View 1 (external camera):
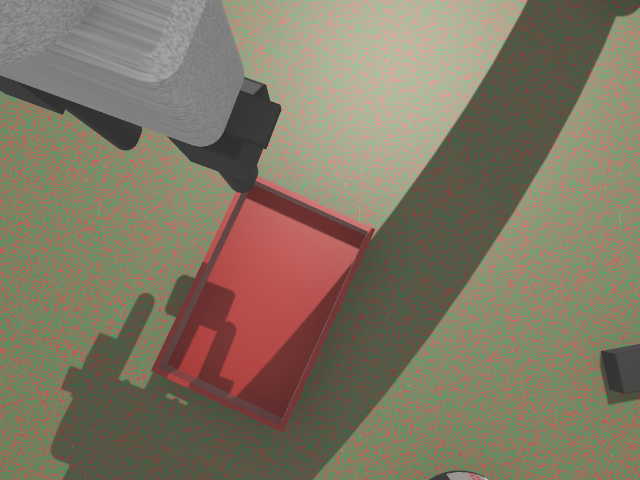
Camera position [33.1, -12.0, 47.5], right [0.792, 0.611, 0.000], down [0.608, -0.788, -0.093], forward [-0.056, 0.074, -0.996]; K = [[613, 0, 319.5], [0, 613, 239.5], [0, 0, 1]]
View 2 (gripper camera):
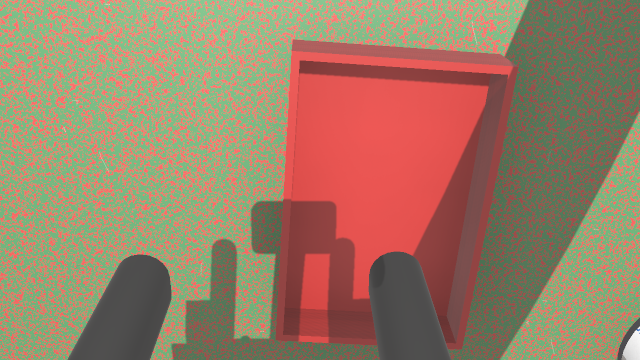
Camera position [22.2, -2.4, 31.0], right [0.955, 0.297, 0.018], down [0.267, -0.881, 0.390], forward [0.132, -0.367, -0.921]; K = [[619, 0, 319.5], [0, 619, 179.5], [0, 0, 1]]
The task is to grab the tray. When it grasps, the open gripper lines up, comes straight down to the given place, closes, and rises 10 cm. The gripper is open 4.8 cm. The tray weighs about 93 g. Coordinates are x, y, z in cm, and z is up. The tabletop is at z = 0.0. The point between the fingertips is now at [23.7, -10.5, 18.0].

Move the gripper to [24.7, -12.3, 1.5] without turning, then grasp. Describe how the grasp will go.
It's held firmly, and lifts cleanly.

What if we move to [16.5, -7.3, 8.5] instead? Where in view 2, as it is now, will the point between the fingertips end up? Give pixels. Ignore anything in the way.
[112, 9]

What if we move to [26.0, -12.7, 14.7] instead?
[331, 299]

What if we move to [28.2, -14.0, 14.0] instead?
[379, 335]

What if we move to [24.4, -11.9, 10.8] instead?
[290, 210]

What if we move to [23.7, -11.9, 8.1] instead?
[275, 174]
